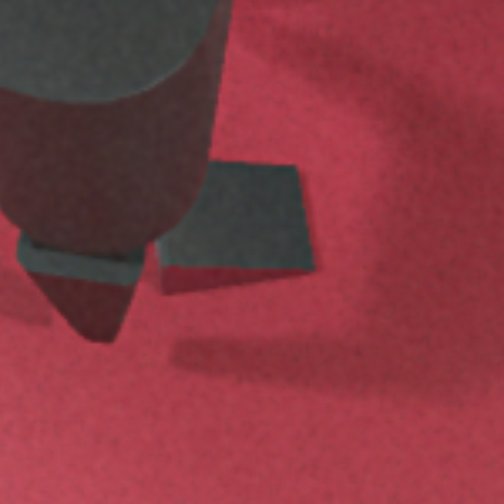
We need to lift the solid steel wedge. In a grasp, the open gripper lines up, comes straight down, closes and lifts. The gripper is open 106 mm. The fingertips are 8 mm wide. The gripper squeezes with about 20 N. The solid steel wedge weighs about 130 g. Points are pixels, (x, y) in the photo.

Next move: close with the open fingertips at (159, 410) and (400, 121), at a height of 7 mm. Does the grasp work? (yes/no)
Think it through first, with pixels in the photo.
Way in: clear.
The fingers overlap it by 4 mm from their tips.
They meet a corner or a slope.
That's too steep for friction to hold.
Answer: no
